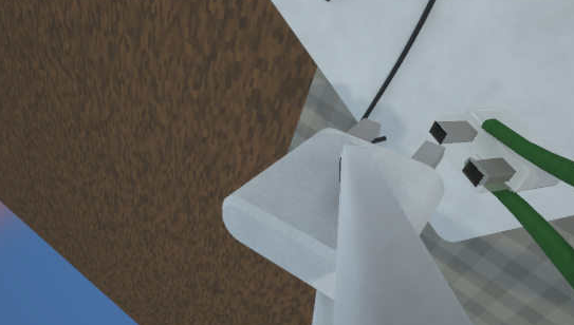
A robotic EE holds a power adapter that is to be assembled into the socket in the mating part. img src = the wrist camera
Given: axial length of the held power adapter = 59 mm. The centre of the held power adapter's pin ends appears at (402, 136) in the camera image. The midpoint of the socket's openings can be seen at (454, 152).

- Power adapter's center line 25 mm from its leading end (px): (365, 174)
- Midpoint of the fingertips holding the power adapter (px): (344, 188)
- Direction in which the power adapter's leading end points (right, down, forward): [0.53, -0.35, 0.77]
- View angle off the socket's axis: 45°
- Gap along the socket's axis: 29.6 mm
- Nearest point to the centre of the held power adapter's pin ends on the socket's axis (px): (390, 157)
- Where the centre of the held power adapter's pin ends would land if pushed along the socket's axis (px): (467, 133)
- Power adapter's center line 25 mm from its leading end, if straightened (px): (334, 139)
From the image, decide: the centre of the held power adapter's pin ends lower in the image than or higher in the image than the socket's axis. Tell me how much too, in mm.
6.6 mm higher
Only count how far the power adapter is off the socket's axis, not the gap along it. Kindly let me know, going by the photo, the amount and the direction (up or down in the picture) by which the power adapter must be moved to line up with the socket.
Down, 6.6 mm
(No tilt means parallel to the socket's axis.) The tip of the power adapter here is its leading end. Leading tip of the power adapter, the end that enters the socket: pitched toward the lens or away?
Away
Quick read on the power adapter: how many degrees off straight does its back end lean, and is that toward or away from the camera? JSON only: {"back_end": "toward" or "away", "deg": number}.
{"back_end": "toward", "deg": 23}
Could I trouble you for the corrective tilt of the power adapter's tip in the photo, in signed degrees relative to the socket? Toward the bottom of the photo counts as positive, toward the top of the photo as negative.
+24°
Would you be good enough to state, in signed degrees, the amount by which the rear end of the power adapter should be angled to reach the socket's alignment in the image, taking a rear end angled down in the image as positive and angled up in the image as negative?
-24°
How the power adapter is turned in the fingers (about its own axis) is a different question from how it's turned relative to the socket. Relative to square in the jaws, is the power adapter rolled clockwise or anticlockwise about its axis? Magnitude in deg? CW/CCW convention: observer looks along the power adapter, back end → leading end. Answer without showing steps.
3° anticlockwise
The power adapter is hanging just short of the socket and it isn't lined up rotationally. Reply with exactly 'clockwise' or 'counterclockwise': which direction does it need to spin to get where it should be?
clockwise
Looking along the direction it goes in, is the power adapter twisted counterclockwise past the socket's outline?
Yes.
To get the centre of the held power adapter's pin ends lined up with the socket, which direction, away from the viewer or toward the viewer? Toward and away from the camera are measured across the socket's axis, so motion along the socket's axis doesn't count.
Away
